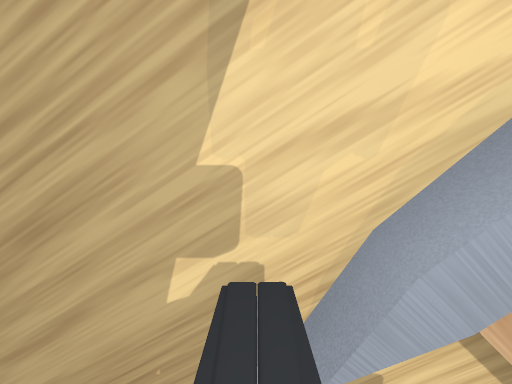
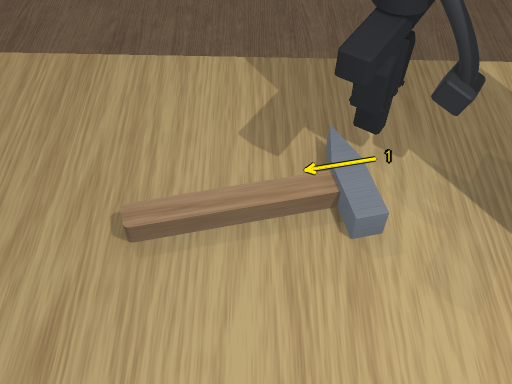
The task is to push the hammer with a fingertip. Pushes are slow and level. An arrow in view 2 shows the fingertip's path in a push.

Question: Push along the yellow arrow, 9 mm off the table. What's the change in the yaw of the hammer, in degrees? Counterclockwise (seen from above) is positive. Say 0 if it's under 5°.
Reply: 51
